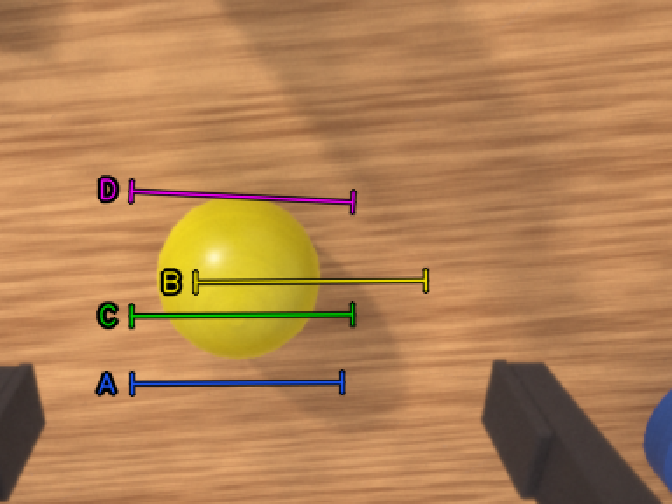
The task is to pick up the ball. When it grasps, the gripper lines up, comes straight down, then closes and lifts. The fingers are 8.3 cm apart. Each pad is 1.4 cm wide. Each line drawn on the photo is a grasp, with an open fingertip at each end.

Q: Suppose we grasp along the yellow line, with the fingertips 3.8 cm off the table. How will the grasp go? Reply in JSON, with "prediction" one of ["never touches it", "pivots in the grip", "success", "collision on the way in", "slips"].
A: {"prediction": "collision on the way in"}
